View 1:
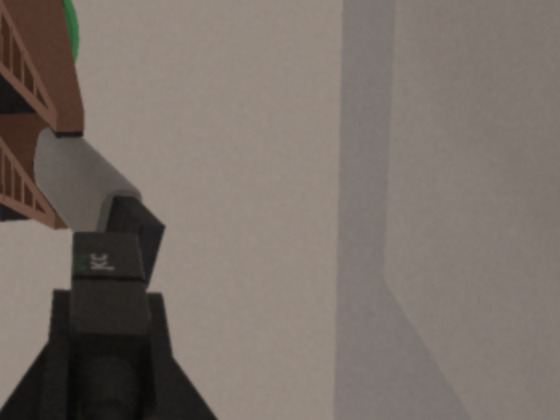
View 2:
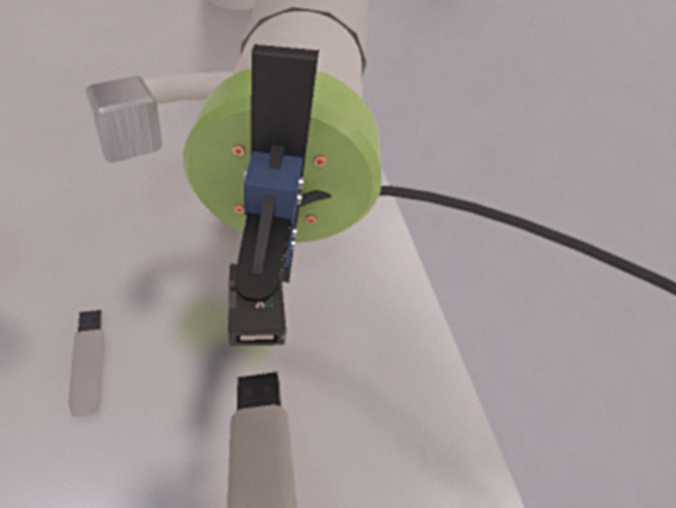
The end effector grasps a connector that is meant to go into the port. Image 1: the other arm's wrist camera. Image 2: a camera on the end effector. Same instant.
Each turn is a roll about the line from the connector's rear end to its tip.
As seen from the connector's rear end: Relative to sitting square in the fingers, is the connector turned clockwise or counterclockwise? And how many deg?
counterclockwise, 10.6 deg

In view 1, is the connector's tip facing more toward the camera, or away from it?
toward

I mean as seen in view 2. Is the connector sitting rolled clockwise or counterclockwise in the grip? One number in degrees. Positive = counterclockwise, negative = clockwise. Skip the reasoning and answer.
+10.6

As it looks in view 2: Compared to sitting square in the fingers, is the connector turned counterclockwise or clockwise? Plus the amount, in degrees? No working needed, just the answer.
counterclockwise, 10.6 deg
